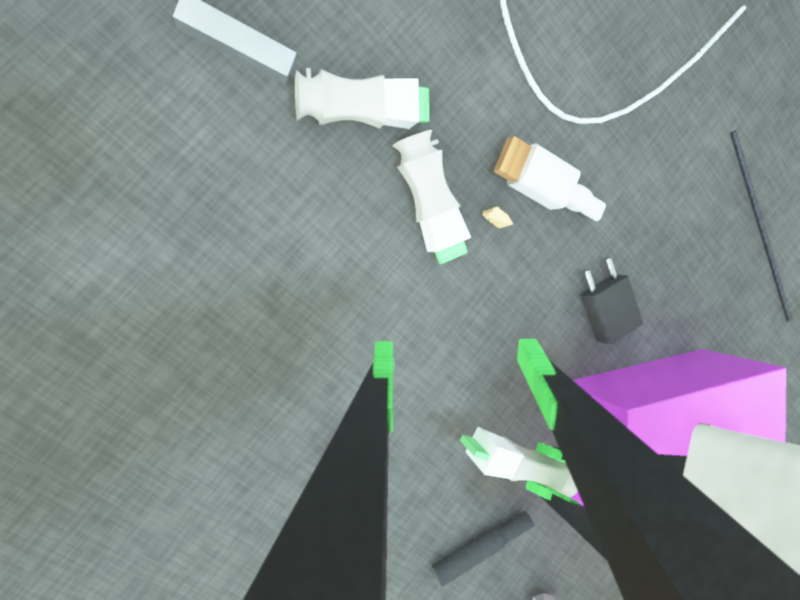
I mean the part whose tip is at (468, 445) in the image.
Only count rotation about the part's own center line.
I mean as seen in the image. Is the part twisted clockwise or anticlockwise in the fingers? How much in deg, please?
15° clockwise
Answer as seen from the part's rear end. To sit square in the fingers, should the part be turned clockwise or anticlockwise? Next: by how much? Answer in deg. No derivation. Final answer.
15° clockwise
